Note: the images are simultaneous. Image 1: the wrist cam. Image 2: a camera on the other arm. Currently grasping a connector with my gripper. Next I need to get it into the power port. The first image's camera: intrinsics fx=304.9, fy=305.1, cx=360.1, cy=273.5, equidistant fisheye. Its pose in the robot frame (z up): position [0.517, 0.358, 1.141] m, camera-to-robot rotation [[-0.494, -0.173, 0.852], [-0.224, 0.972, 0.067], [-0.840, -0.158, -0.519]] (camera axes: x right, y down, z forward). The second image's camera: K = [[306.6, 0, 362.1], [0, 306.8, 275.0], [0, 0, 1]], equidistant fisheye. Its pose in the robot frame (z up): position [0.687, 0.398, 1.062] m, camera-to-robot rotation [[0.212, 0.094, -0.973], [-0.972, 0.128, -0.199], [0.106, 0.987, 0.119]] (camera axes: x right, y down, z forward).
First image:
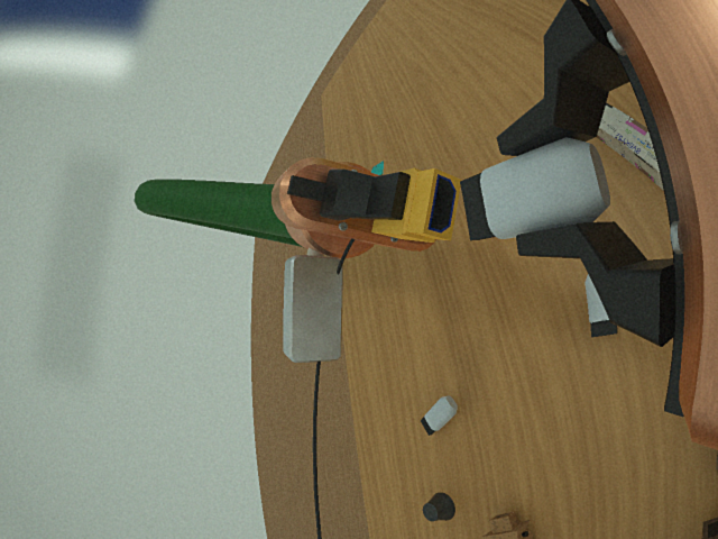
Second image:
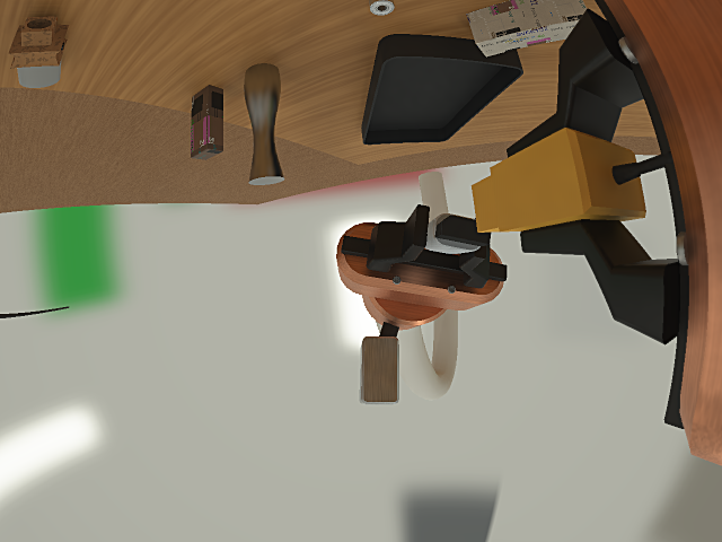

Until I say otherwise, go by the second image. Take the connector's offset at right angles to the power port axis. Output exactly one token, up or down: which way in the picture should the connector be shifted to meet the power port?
up
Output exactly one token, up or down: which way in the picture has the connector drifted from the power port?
down
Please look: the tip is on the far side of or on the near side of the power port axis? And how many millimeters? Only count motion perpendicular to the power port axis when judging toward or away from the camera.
near side, 4.4 mm
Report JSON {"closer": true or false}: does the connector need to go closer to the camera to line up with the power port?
{"closer": false}
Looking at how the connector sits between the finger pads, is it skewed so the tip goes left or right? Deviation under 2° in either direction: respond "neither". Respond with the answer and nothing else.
neither
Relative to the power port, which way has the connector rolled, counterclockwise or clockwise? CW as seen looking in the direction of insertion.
counterclockwise
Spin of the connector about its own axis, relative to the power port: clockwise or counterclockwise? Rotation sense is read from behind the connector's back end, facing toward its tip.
counterclockwise
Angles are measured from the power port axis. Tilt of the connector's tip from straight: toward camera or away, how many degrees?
Toward, 13°
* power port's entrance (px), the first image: (443, 204)
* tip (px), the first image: (472, 210)
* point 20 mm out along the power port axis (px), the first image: (478, 203)
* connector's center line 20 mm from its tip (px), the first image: (519, 197)
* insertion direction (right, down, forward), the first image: [-0.41, -0.16, 0.90]
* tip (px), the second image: (467, 229)
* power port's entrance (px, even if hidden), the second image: (507, 208)
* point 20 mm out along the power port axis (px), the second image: (476, 218)
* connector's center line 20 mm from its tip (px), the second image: (453, 234)
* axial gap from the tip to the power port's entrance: 21.5 mm
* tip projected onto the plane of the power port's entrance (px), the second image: (500, 219)
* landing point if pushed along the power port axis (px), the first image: (435, 211)
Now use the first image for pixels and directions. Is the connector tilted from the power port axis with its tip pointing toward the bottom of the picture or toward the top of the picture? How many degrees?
down, 12°
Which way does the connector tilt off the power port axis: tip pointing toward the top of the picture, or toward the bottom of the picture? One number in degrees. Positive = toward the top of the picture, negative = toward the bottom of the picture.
-12
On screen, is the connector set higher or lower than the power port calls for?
lower
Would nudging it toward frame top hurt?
No
